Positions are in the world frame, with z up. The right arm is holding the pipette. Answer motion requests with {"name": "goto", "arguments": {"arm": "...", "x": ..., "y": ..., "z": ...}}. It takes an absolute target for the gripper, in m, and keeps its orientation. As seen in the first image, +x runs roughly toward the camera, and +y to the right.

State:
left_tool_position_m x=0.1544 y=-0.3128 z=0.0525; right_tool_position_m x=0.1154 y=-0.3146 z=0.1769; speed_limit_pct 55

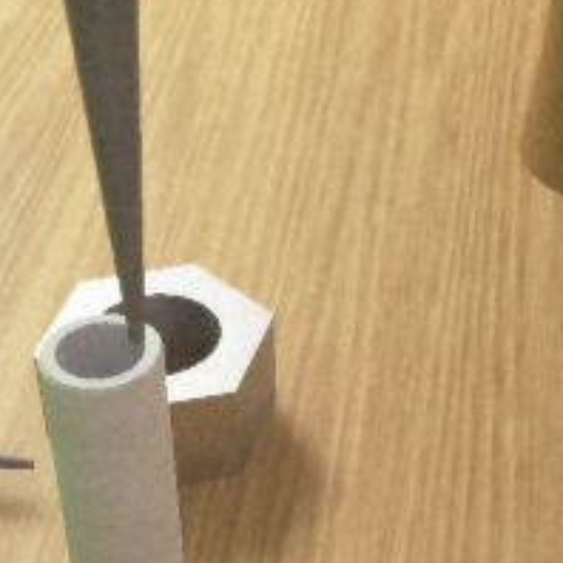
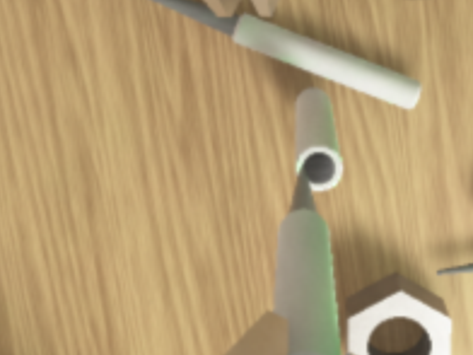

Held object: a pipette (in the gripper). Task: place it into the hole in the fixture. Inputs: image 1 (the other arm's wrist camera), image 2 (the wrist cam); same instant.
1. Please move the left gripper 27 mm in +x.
{"name": "goto", "arguments": {"arm": "left", "x": 0.1814, "y": -0.3128, "z": 0.0525}}
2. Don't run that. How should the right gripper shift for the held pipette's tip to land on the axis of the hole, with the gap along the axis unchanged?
{"name": "goto", "arguments": {"arm": "right", "x": 0.1139, "y": -0.3183, "z": 0.1769}}
